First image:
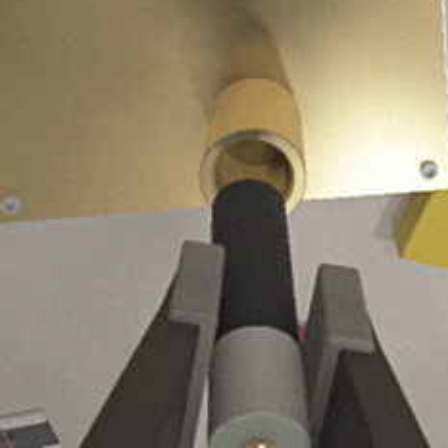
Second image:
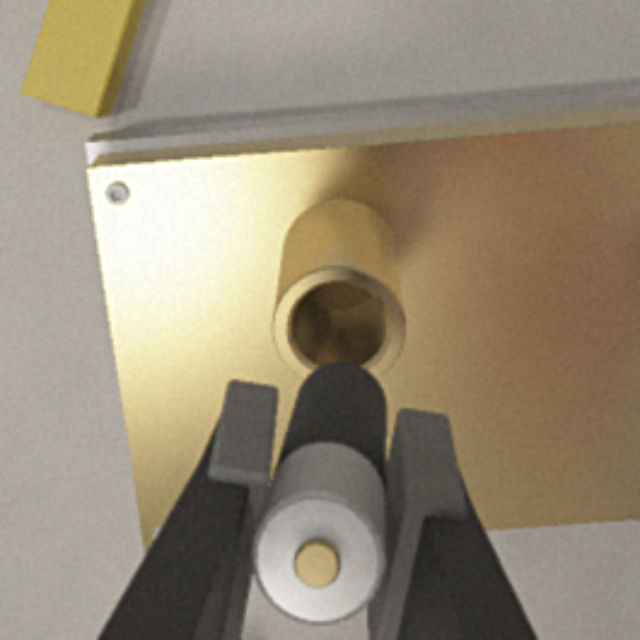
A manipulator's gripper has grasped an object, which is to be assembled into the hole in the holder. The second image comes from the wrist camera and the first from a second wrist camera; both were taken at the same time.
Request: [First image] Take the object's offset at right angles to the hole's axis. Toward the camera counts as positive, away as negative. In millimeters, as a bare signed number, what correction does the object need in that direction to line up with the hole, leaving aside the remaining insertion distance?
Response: -3.2
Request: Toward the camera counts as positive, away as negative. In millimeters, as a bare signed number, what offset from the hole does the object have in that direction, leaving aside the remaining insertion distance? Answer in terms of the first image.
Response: 3.2
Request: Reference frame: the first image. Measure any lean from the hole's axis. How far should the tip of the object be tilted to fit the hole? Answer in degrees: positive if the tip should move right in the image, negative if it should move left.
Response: +4°
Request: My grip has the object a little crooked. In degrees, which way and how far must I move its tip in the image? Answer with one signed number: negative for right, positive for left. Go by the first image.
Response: -4°
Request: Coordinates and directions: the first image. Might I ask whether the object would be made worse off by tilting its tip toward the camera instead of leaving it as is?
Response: Yes
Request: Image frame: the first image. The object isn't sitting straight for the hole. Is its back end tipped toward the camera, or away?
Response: Away
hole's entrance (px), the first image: (252,179)
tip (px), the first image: (248,207)
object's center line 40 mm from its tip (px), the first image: (256,388)
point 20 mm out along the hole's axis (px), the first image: (250,224)
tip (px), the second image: (341,407)
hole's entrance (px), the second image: (339,329)
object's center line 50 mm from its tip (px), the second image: (317,560)
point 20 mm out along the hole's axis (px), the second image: (339,390)
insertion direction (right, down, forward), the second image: [0.01, -0.21, 0.98]
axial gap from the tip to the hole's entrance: 19.4 mm
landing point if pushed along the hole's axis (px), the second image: (341,346)
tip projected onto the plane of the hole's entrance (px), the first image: (251,165)
